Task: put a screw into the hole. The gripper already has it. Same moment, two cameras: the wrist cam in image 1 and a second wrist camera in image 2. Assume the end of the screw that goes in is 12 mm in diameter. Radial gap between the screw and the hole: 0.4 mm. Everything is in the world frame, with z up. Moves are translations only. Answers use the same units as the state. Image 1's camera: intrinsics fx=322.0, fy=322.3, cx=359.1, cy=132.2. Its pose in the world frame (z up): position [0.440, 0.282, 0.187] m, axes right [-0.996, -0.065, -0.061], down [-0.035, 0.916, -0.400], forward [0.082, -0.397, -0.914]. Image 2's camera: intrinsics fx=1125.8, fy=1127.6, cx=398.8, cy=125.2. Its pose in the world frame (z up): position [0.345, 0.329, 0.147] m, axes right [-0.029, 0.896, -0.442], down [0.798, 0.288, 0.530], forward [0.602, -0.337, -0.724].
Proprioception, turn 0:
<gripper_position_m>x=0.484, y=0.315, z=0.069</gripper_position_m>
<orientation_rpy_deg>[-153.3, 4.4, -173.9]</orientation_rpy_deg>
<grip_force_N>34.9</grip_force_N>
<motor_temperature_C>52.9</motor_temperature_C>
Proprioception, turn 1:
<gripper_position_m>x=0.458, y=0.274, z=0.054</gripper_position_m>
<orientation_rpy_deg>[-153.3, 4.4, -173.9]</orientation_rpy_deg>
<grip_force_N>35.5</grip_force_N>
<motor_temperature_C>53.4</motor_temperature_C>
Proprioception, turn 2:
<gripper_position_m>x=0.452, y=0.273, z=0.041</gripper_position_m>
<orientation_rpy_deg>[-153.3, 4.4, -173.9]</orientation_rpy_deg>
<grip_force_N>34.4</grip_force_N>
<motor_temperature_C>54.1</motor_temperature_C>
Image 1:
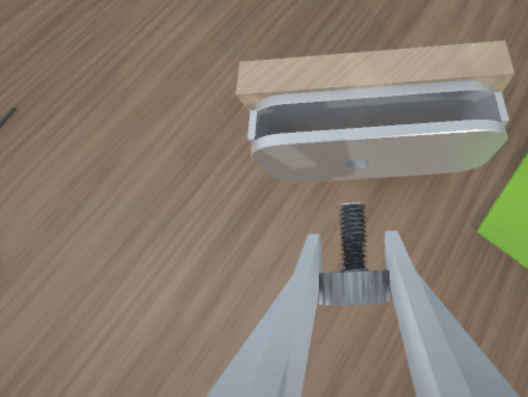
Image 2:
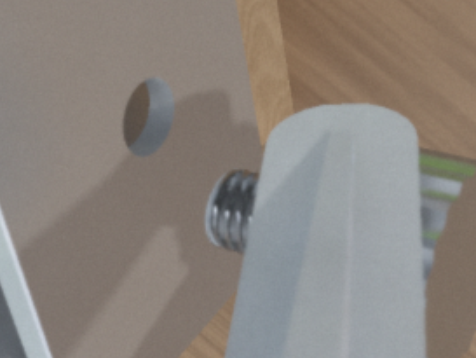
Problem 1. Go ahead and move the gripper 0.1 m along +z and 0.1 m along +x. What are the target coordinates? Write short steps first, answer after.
Now at x=0.452, y=0.273, z=0.041
Move by x=0.100, y=0.000, z=0.100
x: 0.452 + 0.100 = 0.552
y: 0.273 + 0.000 = 0.273
z: 0.041 + 0.100 = 0.141
=> x=0.552, y=0.273, z=0.141

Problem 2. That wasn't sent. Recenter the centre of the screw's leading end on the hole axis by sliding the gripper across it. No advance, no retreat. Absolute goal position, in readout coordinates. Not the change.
x=0.449, y=0.273, z=0.029
